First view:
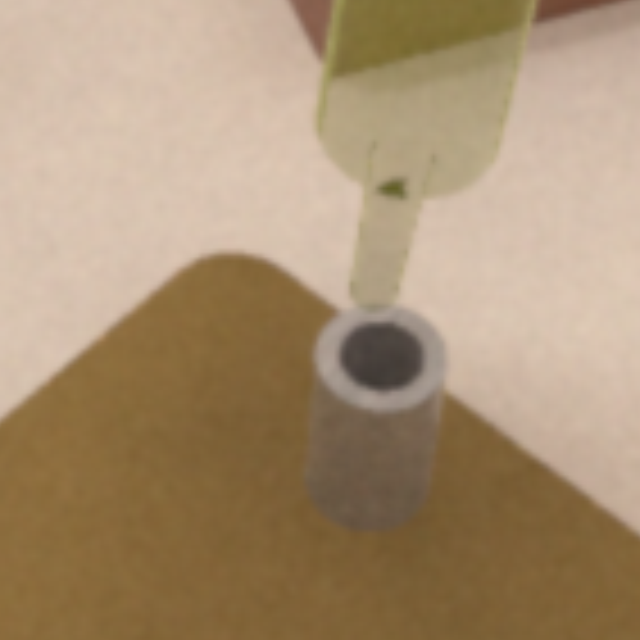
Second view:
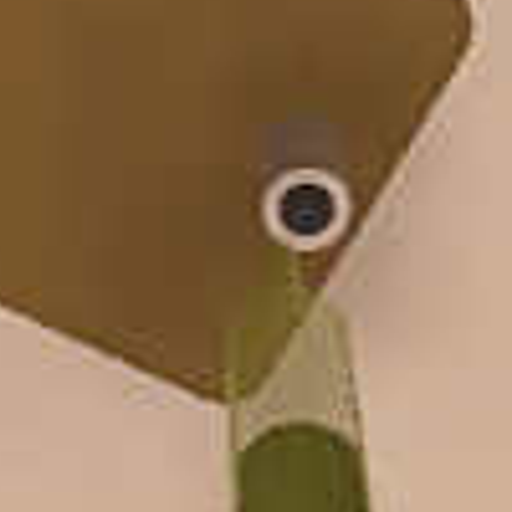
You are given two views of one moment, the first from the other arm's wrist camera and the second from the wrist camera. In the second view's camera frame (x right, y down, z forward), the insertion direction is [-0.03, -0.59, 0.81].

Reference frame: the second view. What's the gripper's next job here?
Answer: Tilt the held syringe's rear end 3 degrees closer to the camera, pivoting on its tip. Shift the held syringe 0.34 cm right and 0.11 cm farther from the camera. Then slide it straight in.
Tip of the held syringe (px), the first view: (373, 293)
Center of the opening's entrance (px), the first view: (381, 356)
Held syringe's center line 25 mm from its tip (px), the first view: (422, 58)
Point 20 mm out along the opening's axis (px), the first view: (402, 184)
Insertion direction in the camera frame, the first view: [-0.03, 0.59, 0.80]
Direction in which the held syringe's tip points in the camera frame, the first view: [-0.09, 0.59, 0.81]
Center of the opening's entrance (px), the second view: (306, 210)
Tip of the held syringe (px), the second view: (278, 250)
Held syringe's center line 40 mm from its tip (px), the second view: (297, 468)
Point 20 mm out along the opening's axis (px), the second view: (316, 290)
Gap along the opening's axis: 1.20 cm
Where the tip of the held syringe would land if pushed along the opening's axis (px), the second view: (275, 204)
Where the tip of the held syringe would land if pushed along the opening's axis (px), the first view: (362, 392)
